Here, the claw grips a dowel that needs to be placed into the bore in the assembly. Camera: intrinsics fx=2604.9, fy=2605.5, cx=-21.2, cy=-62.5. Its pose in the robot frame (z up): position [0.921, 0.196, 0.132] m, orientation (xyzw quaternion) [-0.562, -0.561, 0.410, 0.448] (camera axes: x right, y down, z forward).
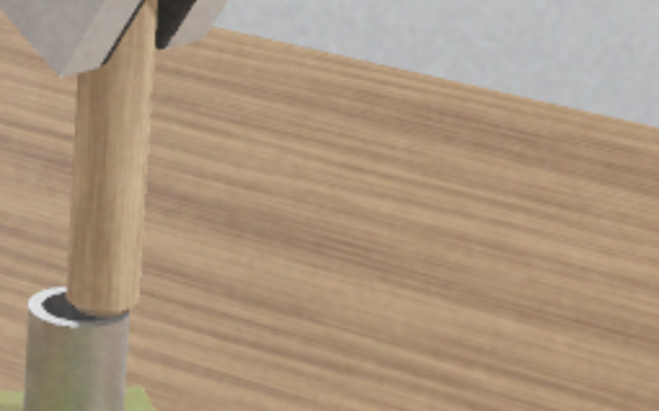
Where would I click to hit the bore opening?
(79, 306)
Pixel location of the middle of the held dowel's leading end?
(101, 305)
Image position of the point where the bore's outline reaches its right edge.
(116, 309)
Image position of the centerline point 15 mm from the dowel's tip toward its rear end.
(109, 173)
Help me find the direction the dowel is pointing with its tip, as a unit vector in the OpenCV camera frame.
[-0.04, 0.96, 0.26]
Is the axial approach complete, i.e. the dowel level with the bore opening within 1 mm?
yes
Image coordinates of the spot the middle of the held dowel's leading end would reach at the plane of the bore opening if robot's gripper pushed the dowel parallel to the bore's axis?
(101, 306)
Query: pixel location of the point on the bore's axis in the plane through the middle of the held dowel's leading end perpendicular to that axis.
(79, 305)
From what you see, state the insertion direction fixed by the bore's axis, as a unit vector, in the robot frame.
[0.00, 0.00, -1.00]
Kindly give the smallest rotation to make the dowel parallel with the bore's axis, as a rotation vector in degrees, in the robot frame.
[0, 0, 0]
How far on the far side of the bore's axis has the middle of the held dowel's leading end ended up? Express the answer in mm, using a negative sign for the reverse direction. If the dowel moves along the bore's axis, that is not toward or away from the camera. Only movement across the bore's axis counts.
0.3
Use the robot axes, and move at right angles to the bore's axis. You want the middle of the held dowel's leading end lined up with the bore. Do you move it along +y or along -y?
-y
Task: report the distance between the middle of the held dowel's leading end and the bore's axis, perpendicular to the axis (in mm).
2.4
